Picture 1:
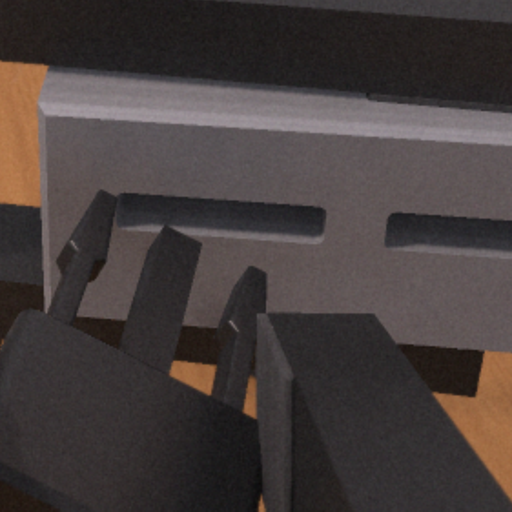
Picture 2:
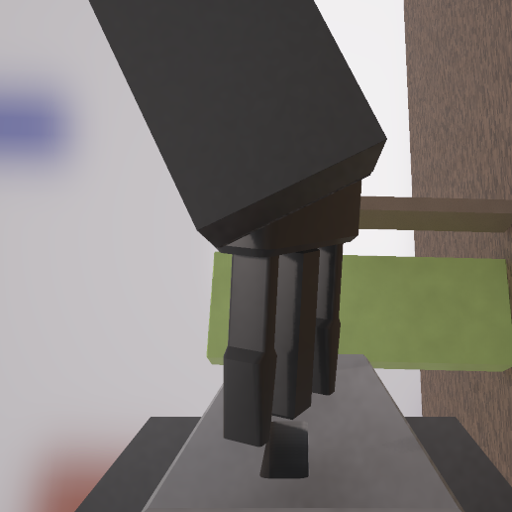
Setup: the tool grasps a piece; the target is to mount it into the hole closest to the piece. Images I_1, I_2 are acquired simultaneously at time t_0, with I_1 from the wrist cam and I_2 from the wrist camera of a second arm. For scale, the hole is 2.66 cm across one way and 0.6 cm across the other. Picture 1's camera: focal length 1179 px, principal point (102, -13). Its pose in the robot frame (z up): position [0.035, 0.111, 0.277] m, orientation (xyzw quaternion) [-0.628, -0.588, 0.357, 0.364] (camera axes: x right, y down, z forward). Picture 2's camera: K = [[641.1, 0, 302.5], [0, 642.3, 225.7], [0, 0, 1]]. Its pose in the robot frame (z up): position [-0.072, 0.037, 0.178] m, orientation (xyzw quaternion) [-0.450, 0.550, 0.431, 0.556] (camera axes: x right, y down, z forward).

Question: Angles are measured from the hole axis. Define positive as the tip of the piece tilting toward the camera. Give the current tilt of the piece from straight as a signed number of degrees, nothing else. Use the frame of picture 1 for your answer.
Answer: 3
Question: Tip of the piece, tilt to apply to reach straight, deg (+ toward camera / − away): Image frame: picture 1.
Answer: -3°
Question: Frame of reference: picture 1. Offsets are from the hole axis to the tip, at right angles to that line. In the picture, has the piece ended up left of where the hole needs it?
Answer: Yes
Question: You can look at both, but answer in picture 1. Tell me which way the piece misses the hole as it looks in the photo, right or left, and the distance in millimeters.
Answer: Left, 5 millimeters
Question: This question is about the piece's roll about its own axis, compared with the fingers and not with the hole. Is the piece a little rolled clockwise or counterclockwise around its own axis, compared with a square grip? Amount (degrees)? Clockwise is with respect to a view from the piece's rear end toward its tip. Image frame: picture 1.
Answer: 23° clockwise
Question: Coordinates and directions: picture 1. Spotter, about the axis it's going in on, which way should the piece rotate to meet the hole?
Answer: Counterclockwise
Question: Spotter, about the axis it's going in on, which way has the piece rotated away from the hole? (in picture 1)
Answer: Clockwise
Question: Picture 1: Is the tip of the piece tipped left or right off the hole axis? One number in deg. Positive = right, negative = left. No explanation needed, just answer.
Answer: 7
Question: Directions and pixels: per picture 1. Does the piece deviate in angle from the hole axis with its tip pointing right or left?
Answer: Right
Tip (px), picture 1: (175, 244)
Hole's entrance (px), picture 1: (219, 218)
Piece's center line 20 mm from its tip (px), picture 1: (141, 368)
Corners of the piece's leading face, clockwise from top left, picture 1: (99, 188), (268, 273), (249, 298), (84, 215)
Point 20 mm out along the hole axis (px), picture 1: (213, 330)
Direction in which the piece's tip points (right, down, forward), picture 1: [0.24, -0.50, 0.83]
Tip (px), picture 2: (285, 411)
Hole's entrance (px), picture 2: (287, 445)
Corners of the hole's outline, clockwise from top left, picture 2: (270, 421), (307, 421), (309, 478), (258, 478)
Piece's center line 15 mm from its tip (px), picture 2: (291, 298)
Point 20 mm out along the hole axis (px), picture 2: (287, 300)
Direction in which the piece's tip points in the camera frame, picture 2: [-0.06, 1.00, 0.07]
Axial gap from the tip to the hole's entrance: 6 mm
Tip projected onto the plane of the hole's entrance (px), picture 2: (285, 457)
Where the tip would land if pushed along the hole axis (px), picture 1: (178, 214)
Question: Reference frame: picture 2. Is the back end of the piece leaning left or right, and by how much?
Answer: Right, 3°
